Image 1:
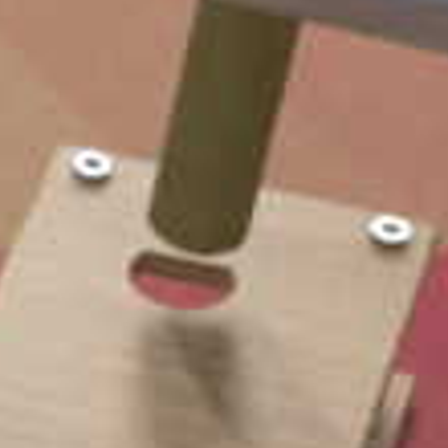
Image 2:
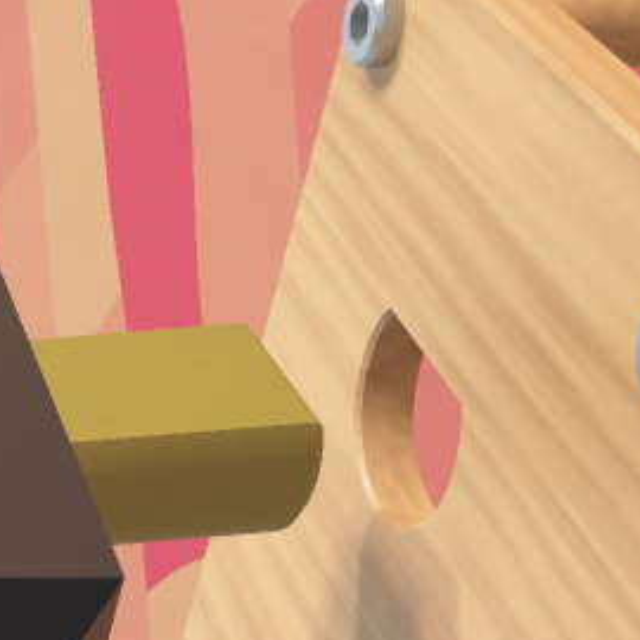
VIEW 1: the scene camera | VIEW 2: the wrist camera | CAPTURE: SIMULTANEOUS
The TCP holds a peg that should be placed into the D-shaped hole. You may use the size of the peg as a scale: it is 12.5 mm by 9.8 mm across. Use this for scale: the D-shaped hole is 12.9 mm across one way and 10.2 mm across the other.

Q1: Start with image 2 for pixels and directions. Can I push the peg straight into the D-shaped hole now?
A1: No. Swing the peg's tail end 5 degrees up in the image and 3 degrees farther from the camera, pivoting on its tip. Twist it 2 degrees counterclockwise, as seen from its tail end. Move the peg 1 mm farther from the camera. Then slide it straight in.
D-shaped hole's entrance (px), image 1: (182, 276)
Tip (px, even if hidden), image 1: (196, 226)
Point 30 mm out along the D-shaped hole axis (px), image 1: (210, 69)
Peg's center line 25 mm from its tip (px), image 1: (237, 61)
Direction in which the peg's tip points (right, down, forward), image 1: [-0.16, 0.71, 0.68]
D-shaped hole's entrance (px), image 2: (405, 414)
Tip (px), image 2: (276, 422)
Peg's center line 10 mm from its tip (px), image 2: (105, 436)
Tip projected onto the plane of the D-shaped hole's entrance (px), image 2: (411, 422)
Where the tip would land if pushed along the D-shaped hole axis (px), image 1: (189, 278)
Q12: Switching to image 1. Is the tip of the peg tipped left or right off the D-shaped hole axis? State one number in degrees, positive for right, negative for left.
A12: -5
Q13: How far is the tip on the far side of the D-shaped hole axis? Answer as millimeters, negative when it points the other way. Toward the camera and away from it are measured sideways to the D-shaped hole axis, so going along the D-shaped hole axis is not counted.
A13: 0
